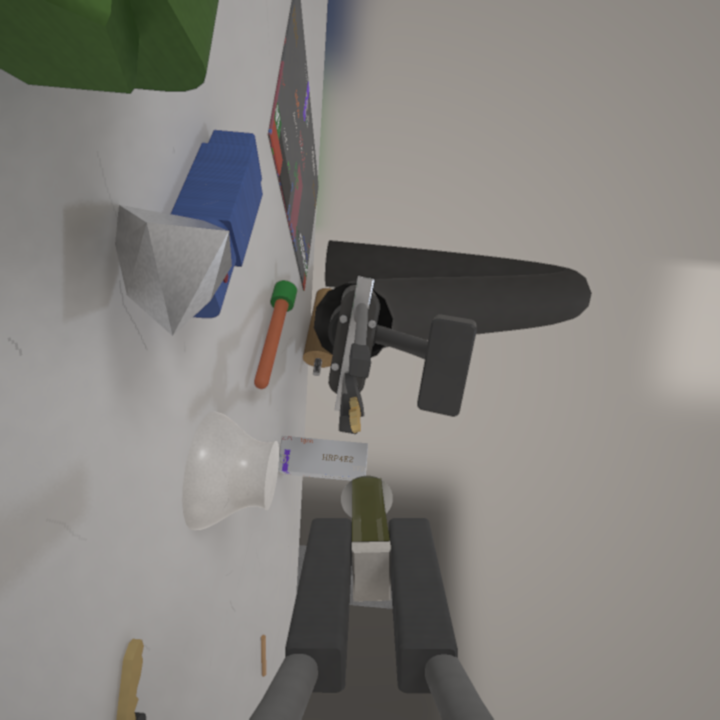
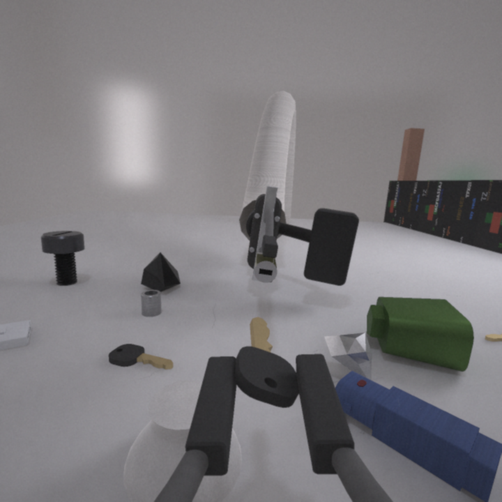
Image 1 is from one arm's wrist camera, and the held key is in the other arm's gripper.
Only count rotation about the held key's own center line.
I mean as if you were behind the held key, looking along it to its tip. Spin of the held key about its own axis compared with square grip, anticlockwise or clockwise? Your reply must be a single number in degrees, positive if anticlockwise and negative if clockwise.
-25.6
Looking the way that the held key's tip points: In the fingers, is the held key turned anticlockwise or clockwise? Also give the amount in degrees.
25.6° clockwise
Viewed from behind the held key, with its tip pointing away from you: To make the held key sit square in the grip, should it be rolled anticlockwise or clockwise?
anticlockwise
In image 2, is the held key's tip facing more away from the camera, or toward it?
away
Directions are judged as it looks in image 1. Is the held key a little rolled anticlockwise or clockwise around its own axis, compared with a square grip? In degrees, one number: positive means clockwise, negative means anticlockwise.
-25.6
